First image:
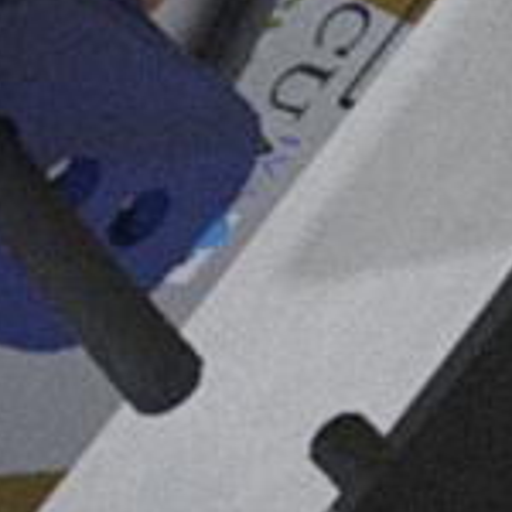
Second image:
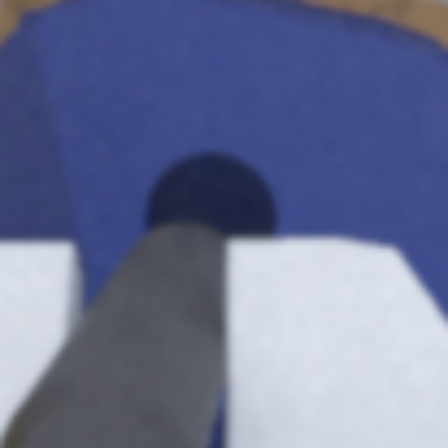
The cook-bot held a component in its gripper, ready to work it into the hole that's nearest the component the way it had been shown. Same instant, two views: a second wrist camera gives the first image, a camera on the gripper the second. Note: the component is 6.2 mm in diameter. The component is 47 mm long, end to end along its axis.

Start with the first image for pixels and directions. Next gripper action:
It's lined up and straight, so push it straight in.
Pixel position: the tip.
[329, 429]
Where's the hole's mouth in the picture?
[139, 218]
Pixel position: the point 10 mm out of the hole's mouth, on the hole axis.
[203, 289]
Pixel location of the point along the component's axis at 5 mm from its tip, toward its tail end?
[368, 470]
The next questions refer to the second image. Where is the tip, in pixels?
[184, 287]
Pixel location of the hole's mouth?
[210, 218]
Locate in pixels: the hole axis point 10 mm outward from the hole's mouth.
[201, 238]
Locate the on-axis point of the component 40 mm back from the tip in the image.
[111, 436]
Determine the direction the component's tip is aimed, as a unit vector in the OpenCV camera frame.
[0.08, -0.09, 0.99]
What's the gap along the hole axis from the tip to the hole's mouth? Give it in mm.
28.0 mm
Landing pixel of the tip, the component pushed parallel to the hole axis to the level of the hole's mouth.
[214, 225]
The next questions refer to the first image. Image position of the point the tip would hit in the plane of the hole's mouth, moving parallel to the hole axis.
[136, 220]
